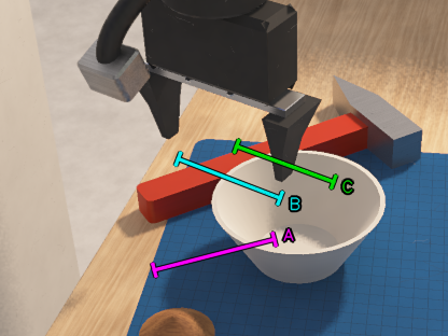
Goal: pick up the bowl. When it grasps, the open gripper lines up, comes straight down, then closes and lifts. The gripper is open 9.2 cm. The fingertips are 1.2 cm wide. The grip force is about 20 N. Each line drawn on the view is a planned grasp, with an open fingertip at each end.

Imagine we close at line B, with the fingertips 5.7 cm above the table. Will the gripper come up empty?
Yes
